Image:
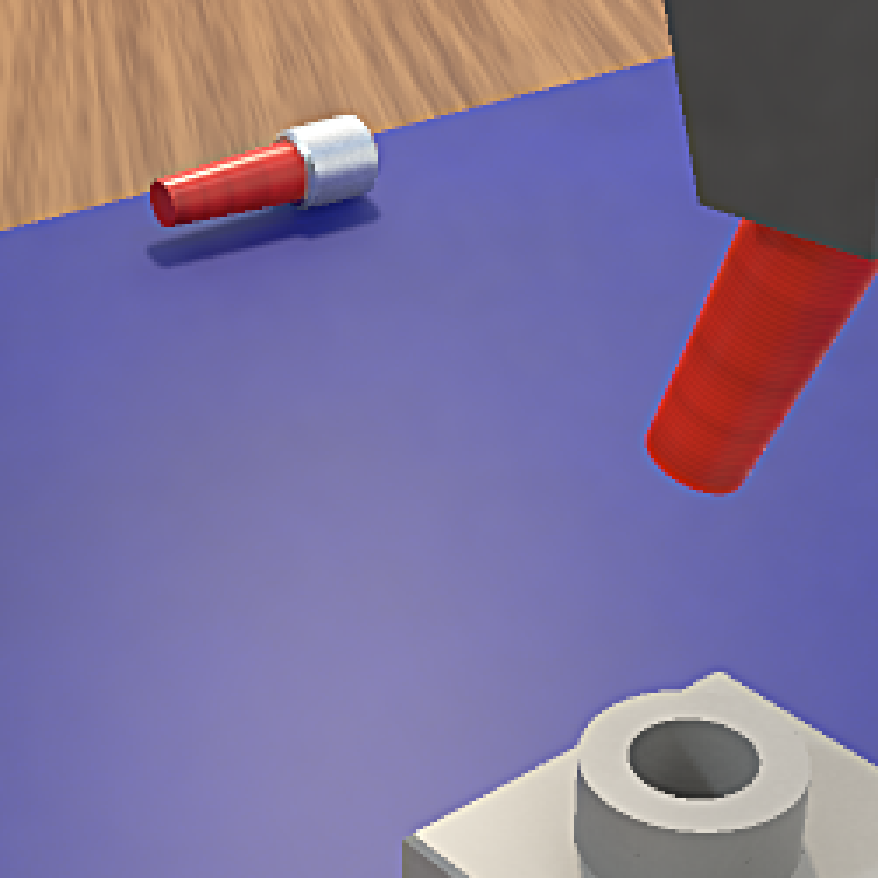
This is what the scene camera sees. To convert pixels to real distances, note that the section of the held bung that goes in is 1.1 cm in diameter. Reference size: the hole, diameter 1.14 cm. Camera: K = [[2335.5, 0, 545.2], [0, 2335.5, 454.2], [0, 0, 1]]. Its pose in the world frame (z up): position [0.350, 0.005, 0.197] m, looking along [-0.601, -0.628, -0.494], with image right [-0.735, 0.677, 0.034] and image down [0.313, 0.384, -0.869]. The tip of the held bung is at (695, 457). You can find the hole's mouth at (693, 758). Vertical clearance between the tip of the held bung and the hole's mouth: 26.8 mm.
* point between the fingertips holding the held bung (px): (870, 188)
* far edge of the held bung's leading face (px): (699, 427)
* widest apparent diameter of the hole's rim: 133 px
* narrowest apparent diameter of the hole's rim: 80 px
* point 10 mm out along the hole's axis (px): (701, 661)
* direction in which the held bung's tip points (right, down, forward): [-0.36, 0.74, 0.57]
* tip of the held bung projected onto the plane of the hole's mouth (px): (675, 723)
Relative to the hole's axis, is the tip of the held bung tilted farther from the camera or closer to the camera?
farther
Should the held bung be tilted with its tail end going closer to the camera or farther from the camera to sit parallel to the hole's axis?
farther
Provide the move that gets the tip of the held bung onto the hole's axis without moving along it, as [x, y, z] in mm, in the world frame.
[2.4, 4.6, 0.0]
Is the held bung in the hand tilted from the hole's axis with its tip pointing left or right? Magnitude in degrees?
20° left
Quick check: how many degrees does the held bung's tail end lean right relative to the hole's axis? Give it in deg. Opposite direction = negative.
20
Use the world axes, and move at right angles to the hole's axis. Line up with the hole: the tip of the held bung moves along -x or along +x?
+x
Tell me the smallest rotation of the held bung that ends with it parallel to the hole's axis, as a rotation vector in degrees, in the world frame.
[19, 9, 0]
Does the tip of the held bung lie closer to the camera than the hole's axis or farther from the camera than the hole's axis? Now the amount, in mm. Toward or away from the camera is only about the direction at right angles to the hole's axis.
4.8 mm farther
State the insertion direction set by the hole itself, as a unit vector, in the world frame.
[0.00, 0.00, -1.00]
